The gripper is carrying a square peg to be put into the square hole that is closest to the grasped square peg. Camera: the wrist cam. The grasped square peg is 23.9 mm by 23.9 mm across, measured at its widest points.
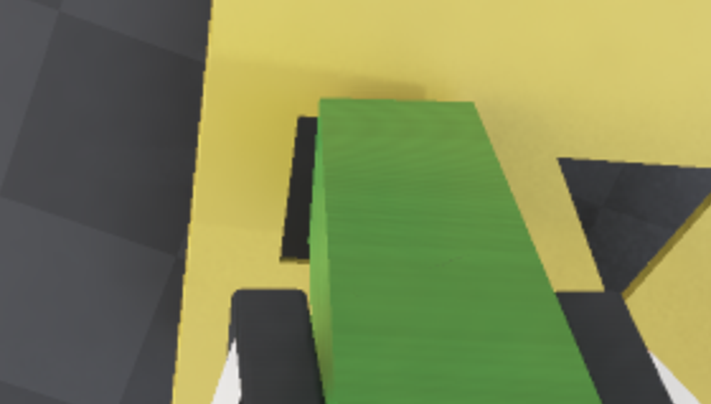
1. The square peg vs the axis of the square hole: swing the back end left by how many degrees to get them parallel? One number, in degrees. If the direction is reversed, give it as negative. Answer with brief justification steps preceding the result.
Tip at (388, 172)
50 mm back along its center line: (411, 292)
If it were straight, that would be at (458, 266)
The difference has a component of 43.5 px left
At about 7.78 px/mm, that's 43.5 / 7.78 = 5.6 mm
Its back end leans asin(5.6 / 50) = 6° that way, so its tip points right
Answer: -6
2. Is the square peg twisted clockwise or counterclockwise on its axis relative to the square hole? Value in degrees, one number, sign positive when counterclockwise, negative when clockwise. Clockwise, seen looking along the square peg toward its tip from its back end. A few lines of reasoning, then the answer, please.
Across its tip, its midline runs from (314, 170) to (464, 175)
Matched to the square hole, that would run from (314, 165) to (463, 180)
So it's rolled about 4° counterclockwise
Answer: +4
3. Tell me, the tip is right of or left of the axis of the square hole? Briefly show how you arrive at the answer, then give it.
Tip at (388, 172), square hole at (363, 195)
Gap along the axis ≈ 4.1 mm
Pushed straight in, it lands at (384, 166)
Its miss has a component of 18.7 px right
Scale that way ≈ 6.07 px/mm
Offset = 18.7 / 6.07 = 3.1 mm
Answer: right
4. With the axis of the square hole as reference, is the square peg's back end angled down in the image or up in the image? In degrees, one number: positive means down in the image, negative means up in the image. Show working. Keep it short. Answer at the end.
Tip at (388, 172)
50 mm back along its center line: (411, 292)
If it were straight, that would be at (458, 266)
The difference has a component of 27.7 px down in the image
At about 7.42 px/mm, that's 27.7 / 7.42 = 3.7 mm
Its back end leans asin(3.7 / 50) = 4° that way, so its tip points up in the image
Answer: +4
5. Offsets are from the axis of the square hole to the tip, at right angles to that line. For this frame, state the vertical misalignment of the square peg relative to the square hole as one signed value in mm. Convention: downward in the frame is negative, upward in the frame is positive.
+4.9 mm
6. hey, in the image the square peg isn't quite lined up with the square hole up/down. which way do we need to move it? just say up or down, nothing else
down
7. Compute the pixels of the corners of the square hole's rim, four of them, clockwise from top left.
(297, 115), (450, 126), (425, 272), (279, 262)
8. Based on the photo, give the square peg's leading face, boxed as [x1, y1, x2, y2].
[309, 97, 473, 245]
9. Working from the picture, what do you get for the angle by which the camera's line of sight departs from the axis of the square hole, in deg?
18
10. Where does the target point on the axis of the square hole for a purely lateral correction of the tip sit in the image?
(367, 202)
